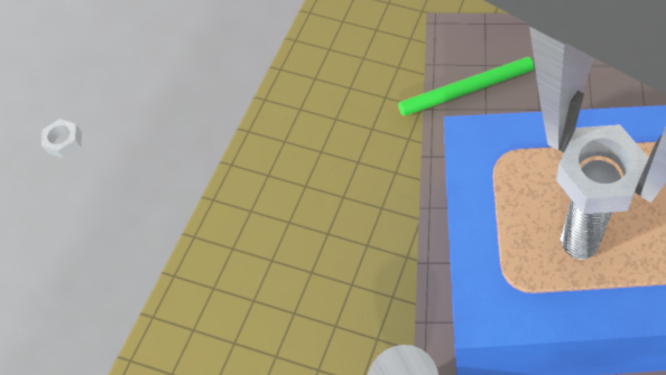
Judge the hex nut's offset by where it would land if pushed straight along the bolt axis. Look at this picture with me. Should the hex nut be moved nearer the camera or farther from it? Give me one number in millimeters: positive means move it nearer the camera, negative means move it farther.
-1.4 mm
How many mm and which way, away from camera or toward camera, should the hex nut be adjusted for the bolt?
1.4 mm away from the camera.
